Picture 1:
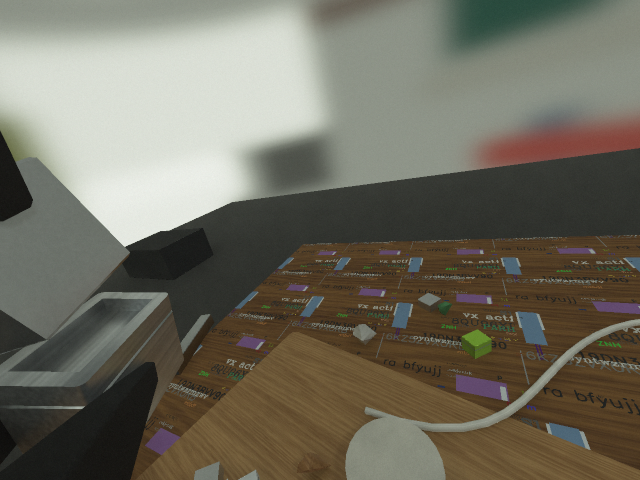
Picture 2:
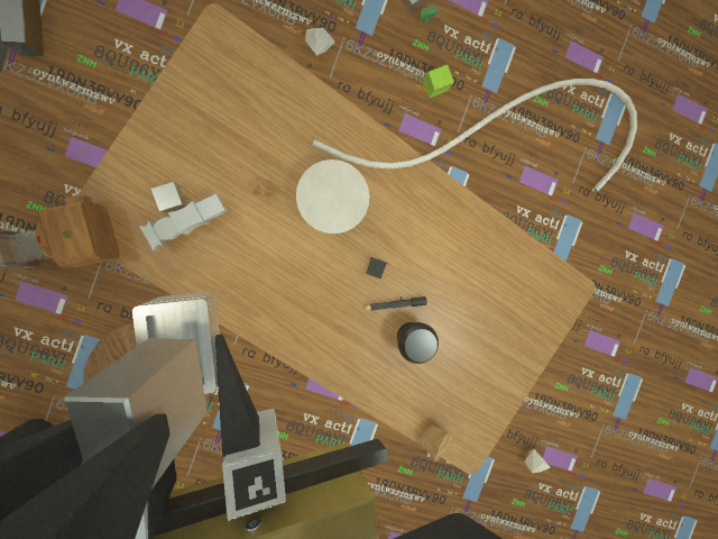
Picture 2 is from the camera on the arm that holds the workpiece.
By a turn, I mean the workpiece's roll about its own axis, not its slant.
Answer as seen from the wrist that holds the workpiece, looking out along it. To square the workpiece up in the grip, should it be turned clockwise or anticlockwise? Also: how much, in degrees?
0°
